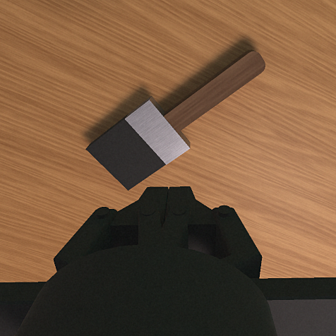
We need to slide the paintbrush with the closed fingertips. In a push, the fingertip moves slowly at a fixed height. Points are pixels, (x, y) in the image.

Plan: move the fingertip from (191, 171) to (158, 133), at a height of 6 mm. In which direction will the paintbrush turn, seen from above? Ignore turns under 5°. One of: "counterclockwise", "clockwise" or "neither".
clockwise
